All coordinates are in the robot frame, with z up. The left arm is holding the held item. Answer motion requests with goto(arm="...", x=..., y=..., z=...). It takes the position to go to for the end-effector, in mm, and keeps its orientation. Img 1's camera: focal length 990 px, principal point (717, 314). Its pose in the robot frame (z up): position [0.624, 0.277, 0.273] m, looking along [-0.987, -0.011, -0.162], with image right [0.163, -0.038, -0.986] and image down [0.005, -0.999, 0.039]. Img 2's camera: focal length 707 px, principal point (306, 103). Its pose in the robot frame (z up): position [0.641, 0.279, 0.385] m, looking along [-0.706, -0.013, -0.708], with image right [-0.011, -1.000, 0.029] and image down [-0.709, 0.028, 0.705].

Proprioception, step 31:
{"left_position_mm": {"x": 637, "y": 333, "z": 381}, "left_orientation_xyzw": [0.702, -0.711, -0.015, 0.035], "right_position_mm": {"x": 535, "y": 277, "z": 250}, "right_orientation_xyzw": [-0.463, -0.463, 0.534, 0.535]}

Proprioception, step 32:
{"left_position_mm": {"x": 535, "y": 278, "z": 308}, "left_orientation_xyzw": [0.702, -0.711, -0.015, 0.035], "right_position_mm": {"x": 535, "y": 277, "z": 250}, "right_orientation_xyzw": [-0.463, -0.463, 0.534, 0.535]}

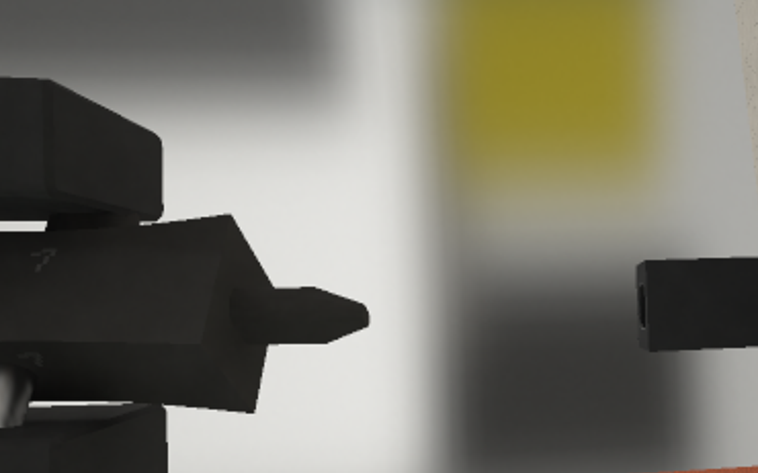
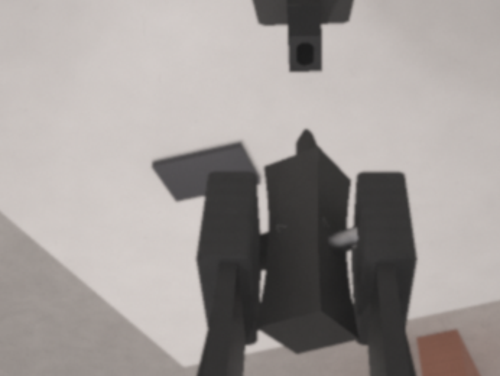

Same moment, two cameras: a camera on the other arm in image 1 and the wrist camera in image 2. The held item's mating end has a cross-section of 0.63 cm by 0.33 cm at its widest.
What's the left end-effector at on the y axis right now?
278 mm
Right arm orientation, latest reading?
[-0.463, -0.463, 0.534, 0.535]
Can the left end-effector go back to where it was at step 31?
goto(arm="left", x=637, y=333, z=381)
